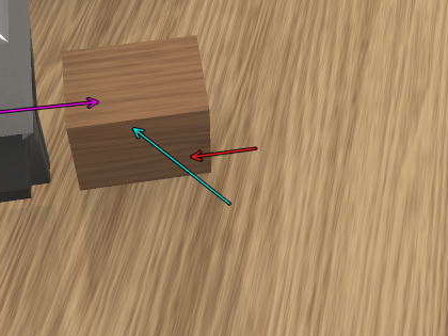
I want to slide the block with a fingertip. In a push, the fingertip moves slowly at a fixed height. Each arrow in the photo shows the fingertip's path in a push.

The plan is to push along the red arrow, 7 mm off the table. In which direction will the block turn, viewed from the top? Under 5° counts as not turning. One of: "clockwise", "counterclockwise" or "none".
clockwise
